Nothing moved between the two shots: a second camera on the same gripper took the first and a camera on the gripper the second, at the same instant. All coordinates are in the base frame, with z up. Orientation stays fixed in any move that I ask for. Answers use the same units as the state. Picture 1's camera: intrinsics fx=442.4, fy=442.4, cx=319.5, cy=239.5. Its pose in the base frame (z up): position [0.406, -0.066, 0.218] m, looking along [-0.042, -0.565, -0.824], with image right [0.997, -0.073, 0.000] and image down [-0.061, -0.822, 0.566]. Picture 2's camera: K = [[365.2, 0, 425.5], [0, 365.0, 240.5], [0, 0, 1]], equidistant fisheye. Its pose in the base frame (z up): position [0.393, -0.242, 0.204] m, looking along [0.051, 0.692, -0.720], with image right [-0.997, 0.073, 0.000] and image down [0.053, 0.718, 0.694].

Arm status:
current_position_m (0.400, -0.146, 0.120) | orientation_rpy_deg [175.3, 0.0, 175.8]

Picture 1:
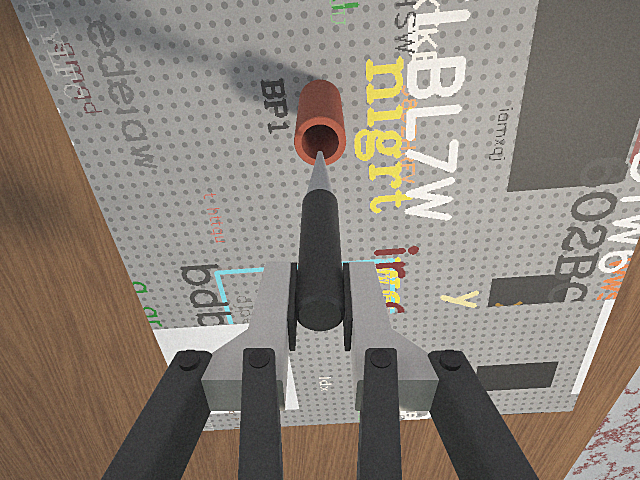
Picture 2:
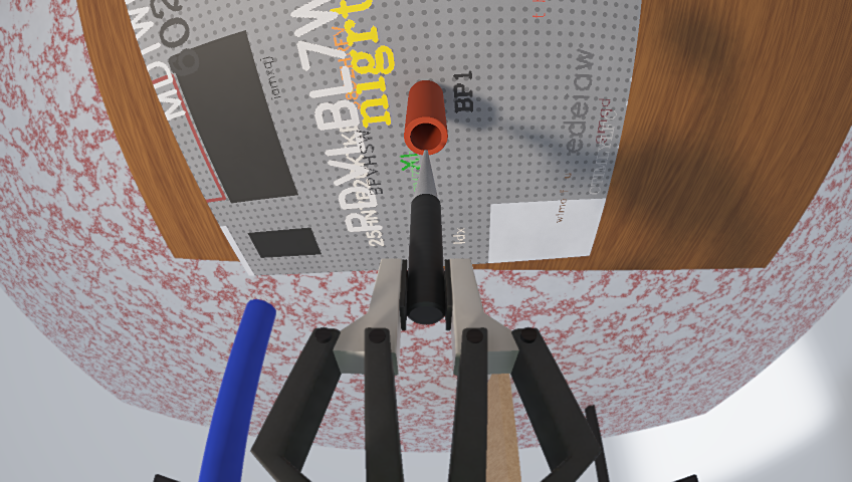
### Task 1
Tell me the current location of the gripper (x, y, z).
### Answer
(0.400, -0.146, 0.120)
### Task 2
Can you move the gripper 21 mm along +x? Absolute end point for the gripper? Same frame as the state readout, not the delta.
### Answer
(0.421, -0.146, 0.120)
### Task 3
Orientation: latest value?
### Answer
[175.3, 0.0, 175.8]
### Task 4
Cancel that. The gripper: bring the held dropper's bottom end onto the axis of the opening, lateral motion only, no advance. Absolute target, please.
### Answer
(0.400, -0.147, 0.120)
